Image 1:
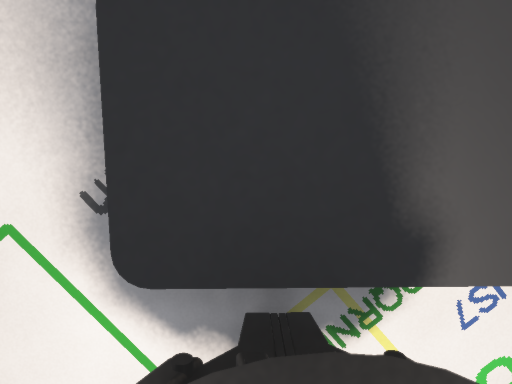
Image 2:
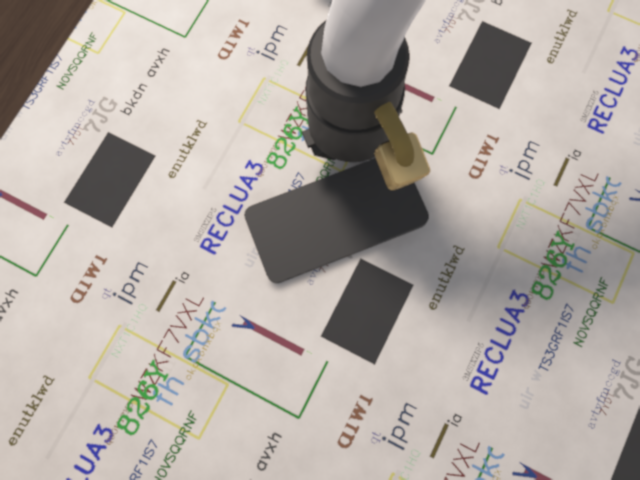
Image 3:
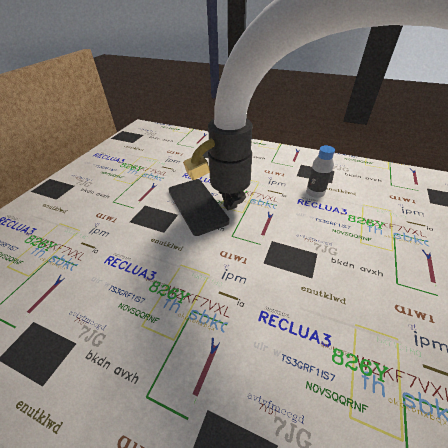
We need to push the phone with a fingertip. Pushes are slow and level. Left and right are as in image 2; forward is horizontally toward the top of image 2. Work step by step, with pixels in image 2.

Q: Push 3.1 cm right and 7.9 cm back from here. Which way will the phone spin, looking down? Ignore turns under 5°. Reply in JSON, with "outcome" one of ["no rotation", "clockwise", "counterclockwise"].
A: Center of mass: (336, 216)
Path: (349, 147) to (384, 226)
Looking along the push, its line passes 3.8 cm left of the center of mass.
Pushing on the left turns it clockwise.
Answer: {"outcome": "clockwise"}
